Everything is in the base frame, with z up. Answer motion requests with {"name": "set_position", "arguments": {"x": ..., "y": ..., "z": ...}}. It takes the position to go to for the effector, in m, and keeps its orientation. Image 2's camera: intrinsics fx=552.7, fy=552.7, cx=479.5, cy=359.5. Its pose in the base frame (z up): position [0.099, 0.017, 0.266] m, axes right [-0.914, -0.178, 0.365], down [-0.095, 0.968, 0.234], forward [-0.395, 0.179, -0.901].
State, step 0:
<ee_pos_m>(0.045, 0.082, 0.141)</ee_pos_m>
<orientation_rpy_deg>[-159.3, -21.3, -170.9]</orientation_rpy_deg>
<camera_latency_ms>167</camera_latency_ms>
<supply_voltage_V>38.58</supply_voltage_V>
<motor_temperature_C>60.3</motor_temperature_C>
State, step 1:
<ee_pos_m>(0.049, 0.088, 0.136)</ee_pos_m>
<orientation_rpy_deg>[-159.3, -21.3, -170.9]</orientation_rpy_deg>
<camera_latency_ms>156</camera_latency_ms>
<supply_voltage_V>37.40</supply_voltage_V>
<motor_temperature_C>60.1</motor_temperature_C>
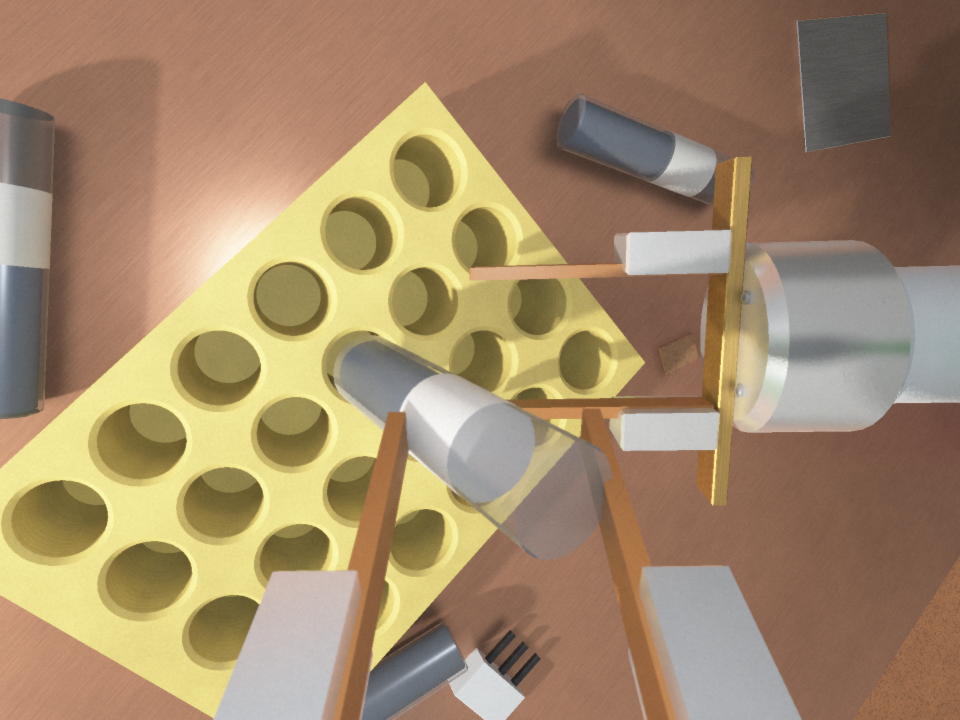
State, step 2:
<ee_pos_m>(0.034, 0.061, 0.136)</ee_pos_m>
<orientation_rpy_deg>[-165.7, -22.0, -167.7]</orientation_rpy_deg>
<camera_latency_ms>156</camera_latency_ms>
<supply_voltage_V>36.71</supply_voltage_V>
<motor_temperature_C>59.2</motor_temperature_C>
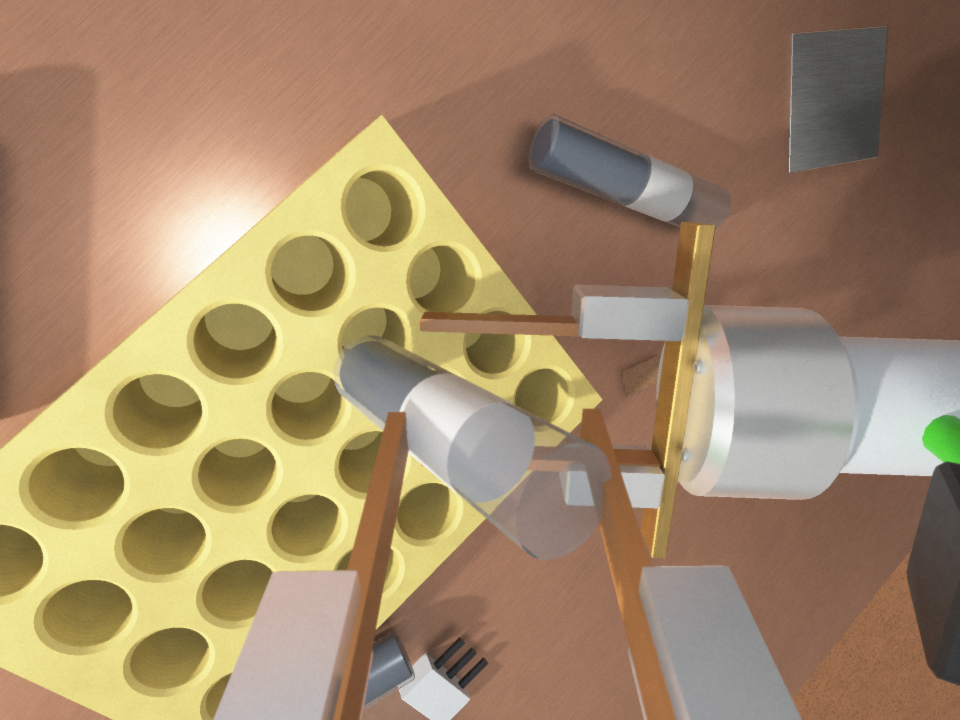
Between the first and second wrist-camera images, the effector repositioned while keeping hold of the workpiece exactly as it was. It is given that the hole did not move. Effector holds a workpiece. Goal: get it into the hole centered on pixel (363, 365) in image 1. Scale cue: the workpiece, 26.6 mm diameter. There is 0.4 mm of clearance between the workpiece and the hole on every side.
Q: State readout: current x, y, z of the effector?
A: (0.034, 0.061, 0.136)
